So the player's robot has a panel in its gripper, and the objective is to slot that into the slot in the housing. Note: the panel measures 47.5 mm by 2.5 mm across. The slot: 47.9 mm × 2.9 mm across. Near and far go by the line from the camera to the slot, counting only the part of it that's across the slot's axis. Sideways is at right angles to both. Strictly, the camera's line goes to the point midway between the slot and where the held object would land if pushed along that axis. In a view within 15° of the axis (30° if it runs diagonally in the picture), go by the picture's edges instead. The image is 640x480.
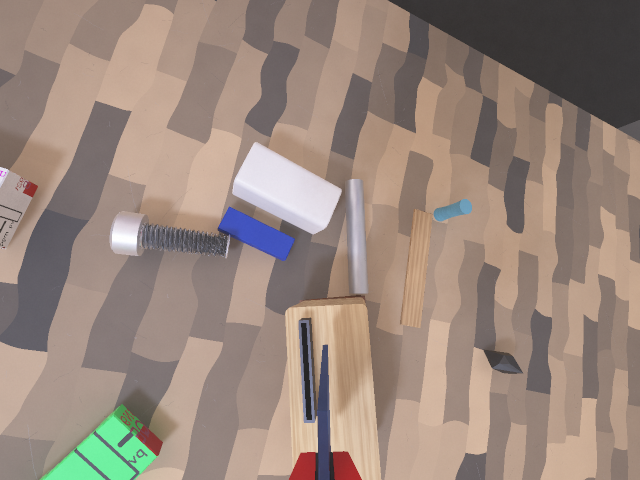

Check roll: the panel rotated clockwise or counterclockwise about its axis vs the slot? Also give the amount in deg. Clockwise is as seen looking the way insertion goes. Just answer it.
Clockwise, 2°
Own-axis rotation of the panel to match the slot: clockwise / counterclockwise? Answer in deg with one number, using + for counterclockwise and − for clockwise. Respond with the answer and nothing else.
+2
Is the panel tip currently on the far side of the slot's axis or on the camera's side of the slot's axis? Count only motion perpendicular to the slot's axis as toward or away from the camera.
Far side
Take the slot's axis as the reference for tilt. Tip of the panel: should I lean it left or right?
Right.
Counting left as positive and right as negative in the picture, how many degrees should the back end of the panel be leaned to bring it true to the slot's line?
5°
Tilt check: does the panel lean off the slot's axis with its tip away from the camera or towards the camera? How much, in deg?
Away, 3°
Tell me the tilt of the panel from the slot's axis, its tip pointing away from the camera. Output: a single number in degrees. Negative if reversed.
+3
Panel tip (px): (326, 396)
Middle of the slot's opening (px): (306, 370)
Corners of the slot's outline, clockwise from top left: (301, 323), (306, 322), (312, 420), (306, 420)
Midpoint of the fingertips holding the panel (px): (324, 473)
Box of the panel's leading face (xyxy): [322, 344, 330, 449]
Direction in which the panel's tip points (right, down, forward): [0.03, 0.13, 0.99]
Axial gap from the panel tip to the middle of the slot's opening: 8.8 mm
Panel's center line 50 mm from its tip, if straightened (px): (311, 458)
